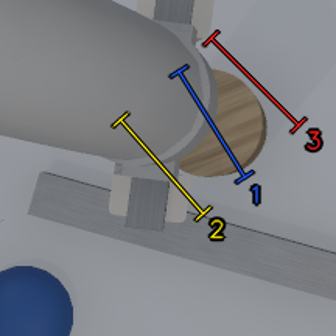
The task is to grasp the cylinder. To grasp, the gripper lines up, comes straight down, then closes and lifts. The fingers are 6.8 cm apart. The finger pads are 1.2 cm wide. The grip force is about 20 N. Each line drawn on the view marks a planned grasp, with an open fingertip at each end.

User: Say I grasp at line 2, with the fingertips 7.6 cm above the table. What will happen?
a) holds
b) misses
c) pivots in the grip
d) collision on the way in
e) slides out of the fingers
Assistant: e
